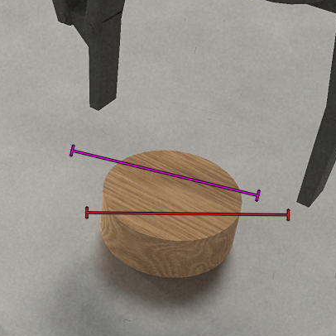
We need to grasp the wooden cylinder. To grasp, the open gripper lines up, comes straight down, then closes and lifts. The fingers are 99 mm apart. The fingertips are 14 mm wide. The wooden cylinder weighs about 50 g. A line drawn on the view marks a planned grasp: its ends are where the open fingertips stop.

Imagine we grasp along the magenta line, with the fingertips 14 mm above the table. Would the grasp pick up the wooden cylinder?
No
